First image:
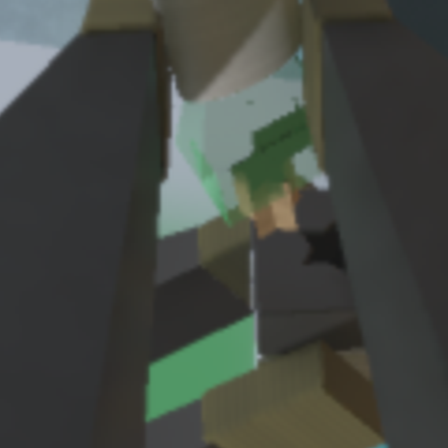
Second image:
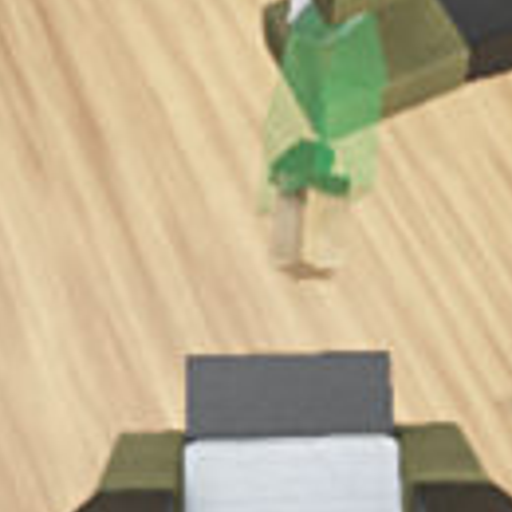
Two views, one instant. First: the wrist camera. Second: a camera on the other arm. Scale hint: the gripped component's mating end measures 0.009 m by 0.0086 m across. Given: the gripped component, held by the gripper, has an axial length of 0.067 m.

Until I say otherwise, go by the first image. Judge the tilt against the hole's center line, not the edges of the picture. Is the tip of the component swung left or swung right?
It's swung right.
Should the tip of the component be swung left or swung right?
It should be swung left.
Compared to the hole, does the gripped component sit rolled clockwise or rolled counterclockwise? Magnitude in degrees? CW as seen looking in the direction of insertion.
26 degrees counterclockwise
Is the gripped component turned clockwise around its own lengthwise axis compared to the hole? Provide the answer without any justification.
no
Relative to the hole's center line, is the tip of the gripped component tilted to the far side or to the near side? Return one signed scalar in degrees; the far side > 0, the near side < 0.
7
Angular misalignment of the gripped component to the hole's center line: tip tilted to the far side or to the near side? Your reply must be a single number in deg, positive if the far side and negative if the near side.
7
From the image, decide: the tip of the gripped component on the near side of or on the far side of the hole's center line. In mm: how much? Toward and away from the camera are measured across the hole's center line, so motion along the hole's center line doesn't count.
3.6 mm to the near side
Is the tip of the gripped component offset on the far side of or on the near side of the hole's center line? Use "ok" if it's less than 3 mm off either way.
near side
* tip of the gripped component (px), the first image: (272, 213)
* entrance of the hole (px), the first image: (331, 245)
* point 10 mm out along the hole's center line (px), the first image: (333, 202)
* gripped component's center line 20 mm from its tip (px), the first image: (255, 132)
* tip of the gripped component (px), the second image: (307, 272)
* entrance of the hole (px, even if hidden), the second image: (287, 389)
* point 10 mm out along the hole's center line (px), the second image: (285, 315)
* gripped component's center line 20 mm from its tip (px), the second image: (320, 120)
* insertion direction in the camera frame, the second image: [0.04, 0.94, -0.35]
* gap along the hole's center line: 11.5 mm
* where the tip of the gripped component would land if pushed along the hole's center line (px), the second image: (311, 360)
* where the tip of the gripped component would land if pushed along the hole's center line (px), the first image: (273, 263)
